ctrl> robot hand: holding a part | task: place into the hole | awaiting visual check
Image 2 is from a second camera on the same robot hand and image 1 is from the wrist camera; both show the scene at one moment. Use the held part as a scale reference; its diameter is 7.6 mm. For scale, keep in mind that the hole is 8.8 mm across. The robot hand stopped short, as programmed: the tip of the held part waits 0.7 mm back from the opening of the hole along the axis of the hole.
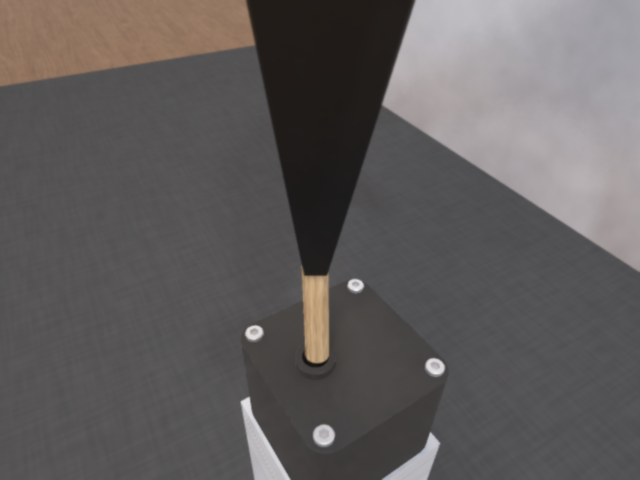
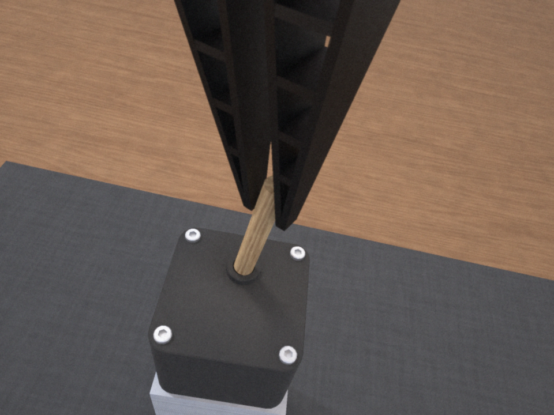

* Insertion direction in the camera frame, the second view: [-0.13, 0.64, 0.75]
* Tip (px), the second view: [243, 266]
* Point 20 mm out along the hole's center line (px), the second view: [248, 235]
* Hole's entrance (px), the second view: [244, 265]
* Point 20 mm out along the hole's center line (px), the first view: [315, 315]

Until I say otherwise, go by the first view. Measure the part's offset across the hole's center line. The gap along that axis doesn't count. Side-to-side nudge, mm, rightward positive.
-1 mm

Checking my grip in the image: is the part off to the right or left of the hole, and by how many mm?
Right, 1 mm
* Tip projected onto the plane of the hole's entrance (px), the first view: [317, 355]
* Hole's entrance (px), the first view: [315, 356]

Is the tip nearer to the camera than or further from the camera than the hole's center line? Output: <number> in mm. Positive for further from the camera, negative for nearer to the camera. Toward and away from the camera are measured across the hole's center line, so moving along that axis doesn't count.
0
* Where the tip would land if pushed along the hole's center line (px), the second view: [243, 267]

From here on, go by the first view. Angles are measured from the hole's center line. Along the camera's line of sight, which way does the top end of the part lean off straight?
Away from the camera
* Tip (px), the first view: [317, 354]
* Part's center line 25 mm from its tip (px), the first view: [315, 293]
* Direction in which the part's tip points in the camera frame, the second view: [-0.25, 0.58, 0.78]
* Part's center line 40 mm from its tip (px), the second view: [268, 206]
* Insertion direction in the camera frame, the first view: [-0.02, 0.76, 0.65]

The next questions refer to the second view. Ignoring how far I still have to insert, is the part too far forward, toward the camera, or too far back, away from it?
It's too far forward.

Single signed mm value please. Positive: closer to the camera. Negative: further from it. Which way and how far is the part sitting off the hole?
1
